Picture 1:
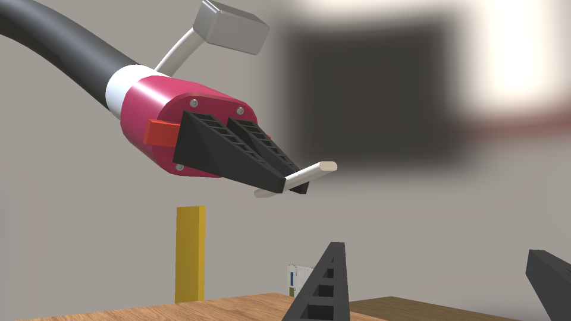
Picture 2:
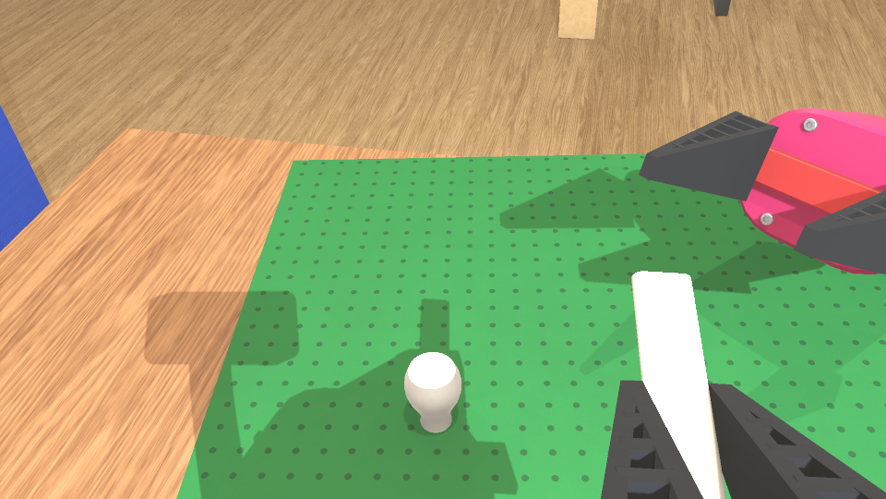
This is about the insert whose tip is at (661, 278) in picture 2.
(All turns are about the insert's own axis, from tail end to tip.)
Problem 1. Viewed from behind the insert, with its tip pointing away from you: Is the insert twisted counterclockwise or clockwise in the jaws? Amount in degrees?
clockwise, 4 degrees

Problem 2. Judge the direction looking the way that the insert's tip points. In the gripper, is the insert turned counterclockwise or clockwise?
clockwise
